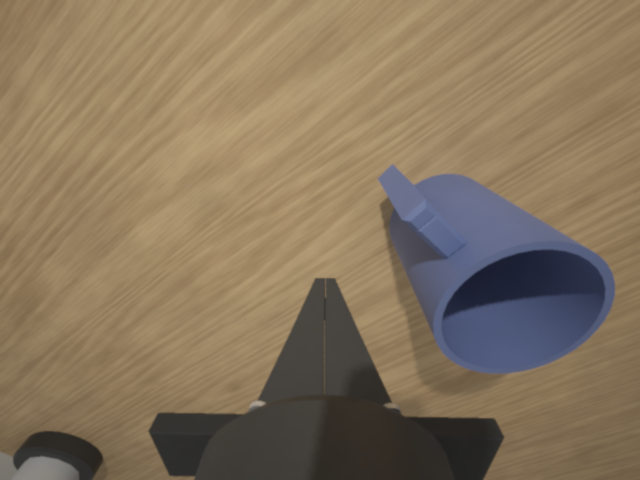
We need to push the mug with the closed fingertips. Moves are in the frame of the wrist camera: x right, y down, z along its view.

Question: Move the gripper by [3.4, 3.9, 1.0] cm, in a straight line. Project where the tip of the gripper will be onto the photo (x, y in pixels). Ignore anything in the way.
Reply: [383, 349]

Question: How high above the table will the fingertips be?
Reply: 7.0 cm

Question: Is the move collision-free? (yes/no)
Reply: yes

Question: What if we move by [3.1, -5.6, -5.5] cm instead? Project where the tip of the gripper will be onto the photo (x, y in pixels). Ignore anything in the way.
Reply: [414, 154]

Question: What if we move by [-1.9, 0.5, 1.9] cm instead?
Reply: [293, 289]

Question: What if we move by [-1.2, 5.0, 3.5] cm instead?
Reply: [305, 351]

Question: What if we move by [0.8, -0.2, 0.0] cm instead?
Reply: [339, 282]

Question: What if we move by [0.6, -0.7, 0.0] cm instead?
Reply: [335, 273]

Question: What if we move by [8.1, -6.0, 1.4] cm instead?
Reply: [460, 181]

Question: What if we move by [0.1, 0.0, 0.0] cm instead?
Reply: [326, 286]
